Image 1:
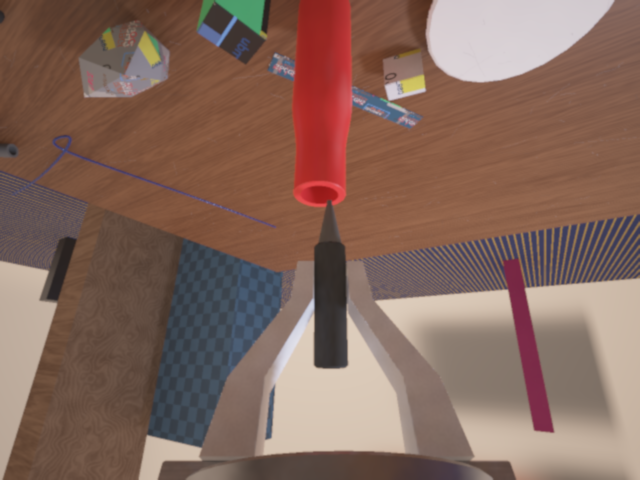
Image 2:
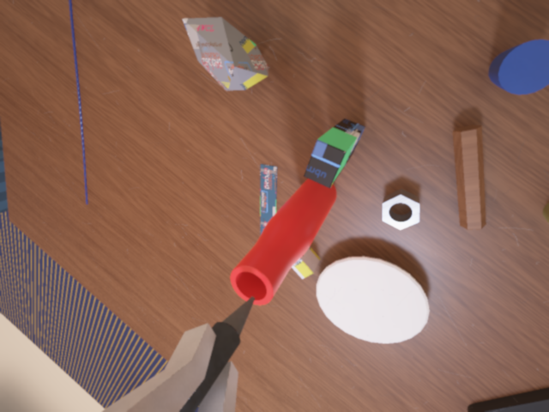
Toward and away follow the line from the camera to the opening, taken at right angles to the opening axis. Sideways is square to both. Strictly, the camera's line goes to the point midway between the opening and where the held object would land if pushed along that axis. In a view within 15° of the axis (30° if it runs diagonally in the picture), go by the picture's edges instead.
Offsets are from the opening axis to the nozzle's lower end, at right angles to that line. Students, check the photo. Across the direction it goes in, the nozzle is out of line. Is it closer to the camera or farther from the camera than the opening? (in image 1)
Closer
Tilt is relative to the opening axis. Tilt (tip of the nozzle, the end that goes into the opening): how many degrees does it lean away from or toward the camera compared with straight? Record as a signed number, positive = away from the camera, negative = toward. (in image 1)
-4°
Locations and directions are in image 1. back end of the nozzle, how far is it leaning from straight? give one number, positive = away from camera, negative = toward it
+4°
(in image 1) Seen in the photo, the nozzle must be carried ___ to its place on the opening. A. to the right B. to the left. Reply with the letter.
B
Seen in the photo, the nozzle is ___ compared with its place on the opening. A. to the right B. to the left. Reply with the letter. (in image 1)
A
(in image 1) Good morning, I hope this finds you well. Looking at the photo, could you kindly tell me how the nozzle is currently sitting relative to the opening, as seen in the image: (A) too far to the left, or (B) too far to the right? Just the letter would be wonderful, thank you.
B
